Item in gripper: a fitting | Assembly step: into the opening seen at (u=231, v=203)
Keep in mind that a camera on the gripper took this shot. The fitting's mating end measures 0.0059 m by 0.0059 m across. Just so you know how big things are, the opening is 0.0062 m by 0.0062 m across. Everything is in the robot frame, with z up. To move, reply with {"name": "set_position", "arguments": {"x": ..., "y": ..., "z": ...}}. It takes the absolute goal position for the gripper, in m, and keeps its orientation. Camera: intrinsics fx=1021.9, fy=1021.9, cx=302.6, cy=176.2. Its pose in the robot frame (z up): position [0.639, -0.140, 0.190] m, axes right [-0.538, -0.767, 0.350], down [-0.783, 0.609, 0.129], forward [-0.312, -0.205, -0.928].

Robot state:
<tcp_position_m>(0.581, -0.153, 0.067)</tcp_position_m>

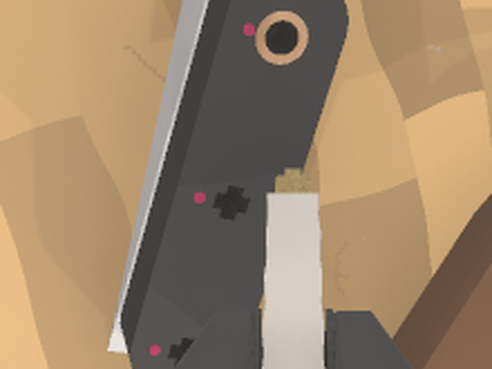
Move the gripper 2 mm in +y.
{"name": "set_position", "arguments": {"x": 0.581, "y": -0.151, "z": 0.067}}
